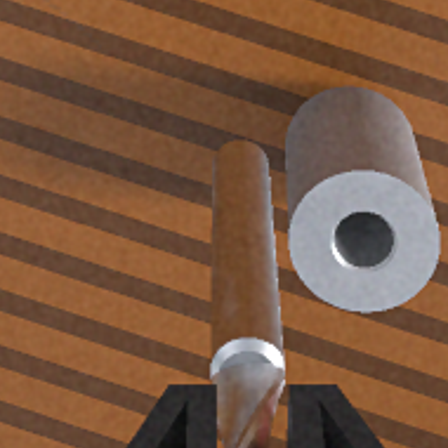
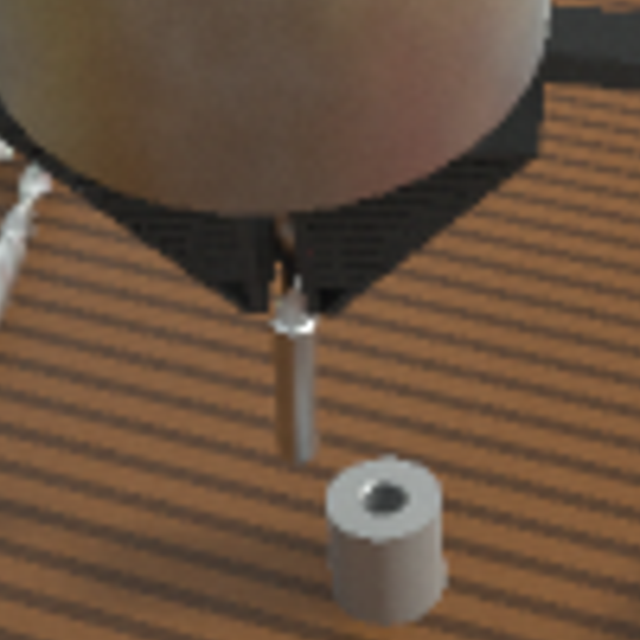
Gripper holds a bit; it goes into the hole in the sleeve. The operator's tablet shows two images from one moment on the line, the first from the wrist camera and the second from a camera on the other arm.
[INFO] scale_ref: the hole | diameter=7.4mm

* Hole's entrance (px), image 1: (364, 241)
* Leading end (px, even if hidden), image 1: (240, 162)
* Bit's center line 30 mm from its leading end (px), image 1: (247, 376)
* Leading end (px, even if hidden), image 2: (298, 451)
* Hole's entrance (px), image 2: (383, 498)
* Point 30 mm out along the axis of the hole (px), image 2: (376, 354)
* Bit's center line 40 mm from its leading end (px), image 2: (292, 268)
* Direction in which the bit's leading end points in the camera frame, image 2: [-0.07, 0.79, 0.61]
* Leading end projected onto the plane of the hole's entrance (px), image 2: (298, 453)
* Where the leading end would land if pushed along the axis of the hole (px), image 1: (240, 160)

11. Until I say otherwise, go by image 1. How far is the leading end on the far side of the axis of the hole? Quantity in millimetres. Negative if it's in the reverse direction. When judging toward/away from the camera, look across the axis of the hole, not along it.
-11.1

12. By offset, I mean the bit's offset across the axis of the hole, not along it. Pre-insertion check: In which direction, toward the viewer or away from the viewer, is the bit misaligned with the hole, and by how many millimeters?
Toward the viewer, 11.1 mm

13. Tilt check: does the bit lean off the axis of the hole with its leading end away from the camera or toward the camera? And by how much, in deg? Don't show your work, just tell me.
Toward, 3°

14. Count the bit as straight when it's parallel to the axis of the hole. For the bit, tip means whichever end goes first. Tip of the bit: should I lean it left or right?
Right.

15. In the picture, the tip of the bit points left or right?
left

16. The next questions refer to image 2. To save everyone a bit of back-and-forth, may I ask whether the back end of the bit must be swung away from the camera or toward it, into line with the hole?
Away

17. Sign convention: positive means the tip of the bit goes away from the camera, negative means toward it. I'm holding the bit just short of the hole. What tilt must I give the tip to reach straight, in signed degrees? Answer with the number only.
-4
